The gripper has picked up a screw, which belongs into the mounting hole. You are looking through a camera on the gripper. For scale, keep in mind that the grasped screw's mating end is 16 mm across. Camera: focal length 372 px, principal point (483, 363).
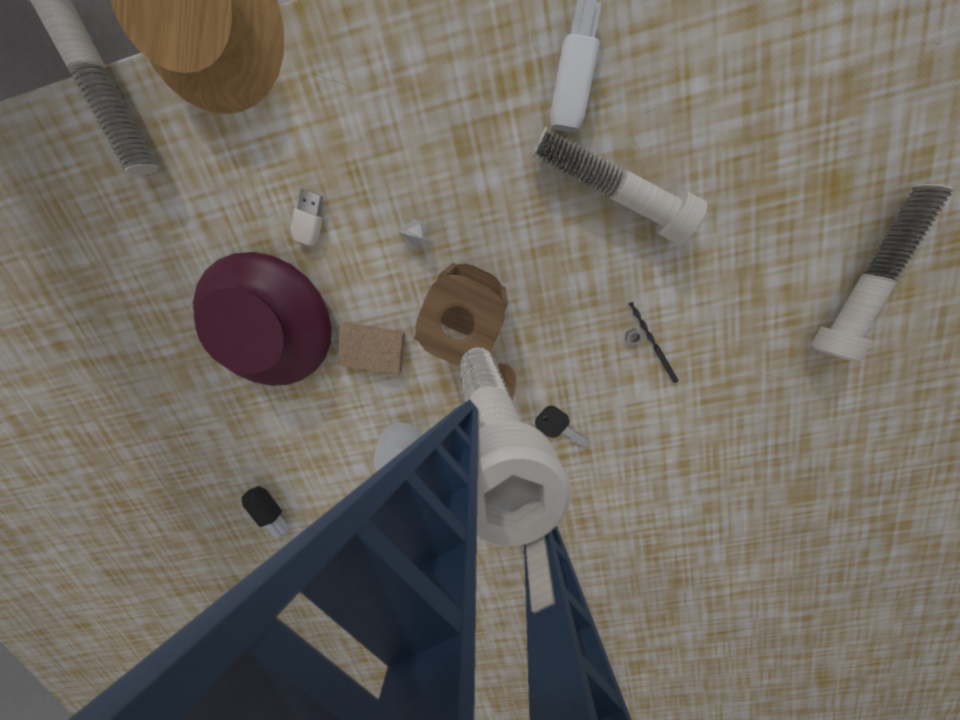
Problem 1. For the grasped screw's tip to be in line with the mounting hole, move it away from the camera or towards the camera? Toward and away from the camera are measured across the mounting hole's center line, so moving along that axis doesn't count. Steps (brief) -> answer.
Leading end at (477, 363), mounting hole at (457, 323)
Gap along the axis ≈ 22.1 mm
Pushed straight in, it lands at (479, 348)
Its miss has a component of 18.7 px away from the camera
Scale that way ≈ 1.89 px/mm
Offset = 18.7 / 1.89 = 9.9 mm
Answer: towards
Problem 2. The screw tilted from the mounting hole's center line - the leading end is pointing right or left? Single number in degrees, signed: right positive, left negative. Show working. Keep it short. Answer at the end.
Leading end at (477, 363)
50 mm back along its center line: (489, 409)
If it were straight, that would be at (470, 416)
The difference has a component of 17.1 px right
At about 3.02 px/mm, that's 17.1 / 3.02 = 5.7 mm
Its back end leans asin(5.7 / 50) = 7° that way, so its leading end points left
Answer: -7
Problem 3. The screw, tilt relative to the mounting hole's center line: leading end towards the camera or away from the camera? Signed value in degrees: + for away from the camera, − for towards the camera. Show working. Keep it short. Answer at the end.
Leading end at (477, 363)
50 mm back along its center line: (489, 409)
If it were straight, that would be at (470, 416)
The difference has a component of 10.6 px towards the camera
At about 2.71 px/mm, that's 10.6 / 2.71 = 3.9 mm
Its back end leans asin(3.9 / 50) = 4° that way, so its leading end points away from the camera
Answer: 4
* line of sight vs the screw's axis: 18°
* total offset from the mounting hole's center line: 17.4 mm
